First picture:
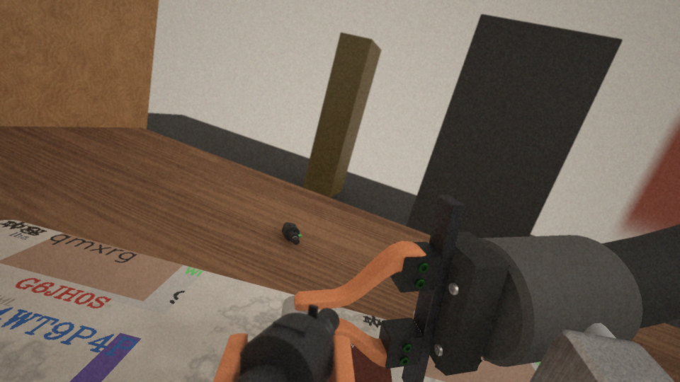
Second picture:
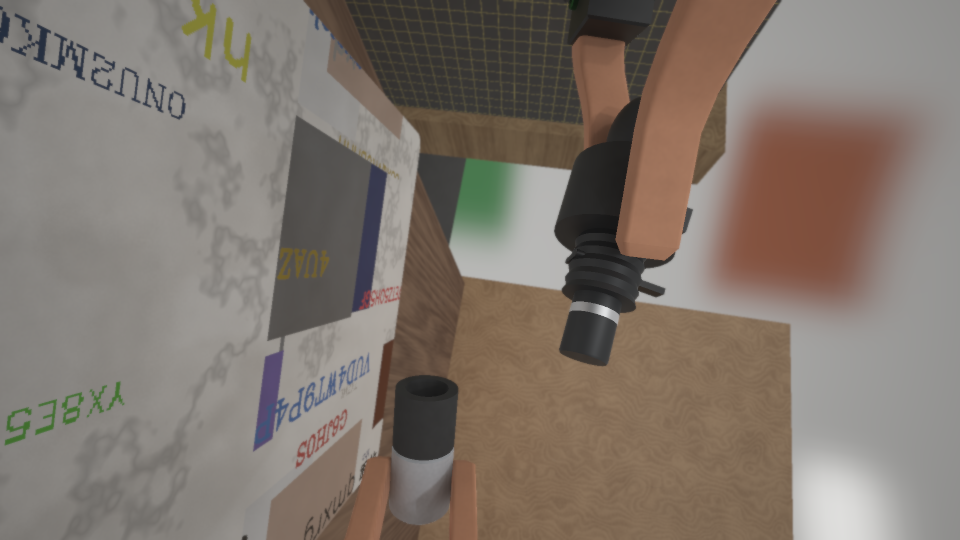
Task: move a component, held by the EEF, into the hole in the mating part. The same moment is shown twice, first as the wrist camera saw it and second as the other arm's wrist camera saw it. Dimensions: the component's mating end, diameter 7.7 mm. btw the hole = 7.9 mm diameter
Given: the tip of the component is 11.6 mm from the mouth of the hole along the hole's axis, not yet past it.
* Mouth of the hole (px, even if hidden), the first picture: (291, 347)
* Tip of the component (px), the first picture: (328, 319)
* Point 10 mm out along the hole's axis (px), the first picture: (288, 370)
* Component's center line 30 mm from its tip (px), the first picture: (281, 371)
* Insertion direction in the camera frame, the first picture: [-0.06, -0.34, 0.94]
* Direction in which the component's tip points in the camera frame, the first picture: [0.33, -0.02, 0.94]
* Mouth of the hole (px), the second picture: (427, 387)
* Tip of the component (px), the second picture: (582, 358)
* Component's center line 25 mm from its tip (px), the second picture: (618, 218)
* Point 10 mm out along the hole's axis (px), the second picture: (430, 334)
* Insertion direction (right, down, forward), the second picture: [-0.08, 0.98, 0.15]
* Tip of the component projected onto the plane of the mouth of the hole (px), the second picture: (574, 427)
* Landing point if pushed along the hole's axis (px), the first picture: (327, 295)
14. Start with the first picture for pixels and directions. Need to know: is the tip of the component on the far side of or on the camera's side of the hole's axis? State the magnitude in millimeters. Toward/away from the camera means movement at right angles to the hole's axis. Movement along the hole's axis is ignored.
Camera's side, 24.0 mm
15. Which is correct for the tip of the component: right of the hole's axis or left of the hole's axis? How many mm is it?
Right, 12.6 mm
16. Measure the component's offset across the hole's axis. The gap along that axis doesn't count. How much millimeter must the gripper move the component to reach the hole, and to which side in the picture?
12.6 mm to the left
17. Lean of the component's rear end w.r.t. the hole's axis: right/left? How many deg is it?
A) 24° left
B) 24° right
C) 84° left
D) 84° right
A
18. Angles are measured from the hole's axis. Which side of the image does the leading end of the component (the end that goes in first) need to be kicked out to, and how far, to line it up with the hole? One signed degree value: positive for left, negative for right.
24°
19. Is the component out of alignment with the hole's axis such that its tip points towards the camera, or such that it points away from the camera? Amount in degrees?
Away, 17°
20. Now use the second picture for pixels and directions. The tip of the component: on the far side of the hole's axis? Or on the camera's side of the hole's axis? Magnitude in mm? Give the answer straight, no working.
Camera's side, 9.1 mm
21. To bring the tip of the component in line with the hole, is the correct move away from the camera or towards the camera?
Away
